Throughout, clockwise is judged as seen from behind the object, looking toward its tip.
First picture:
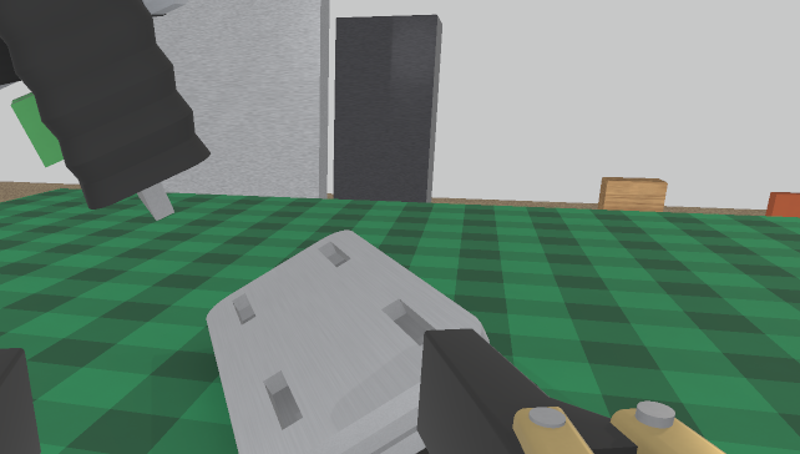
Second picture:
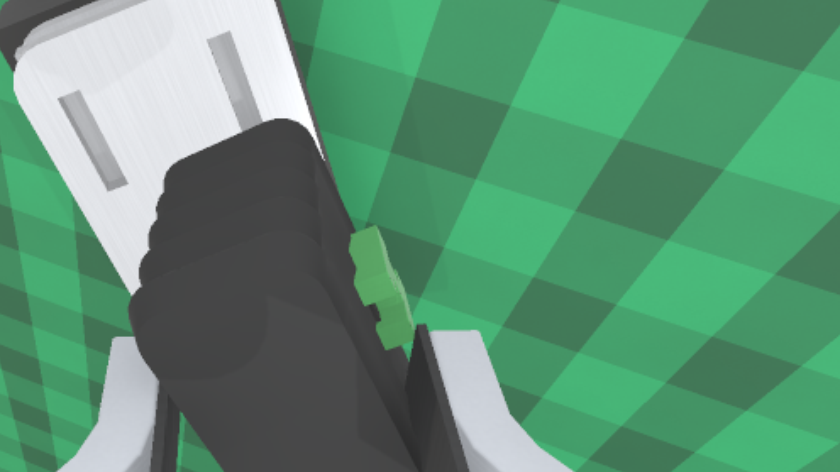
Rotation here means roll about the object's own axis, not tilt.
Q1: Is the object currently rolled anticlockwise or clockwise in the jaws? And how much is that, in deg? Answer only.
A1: 25° anticlockwise
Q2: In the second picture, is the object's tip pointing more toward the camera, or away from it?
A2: Away
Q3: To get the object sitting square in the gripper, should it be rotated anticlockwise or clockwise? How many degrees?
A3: 25° clockwise
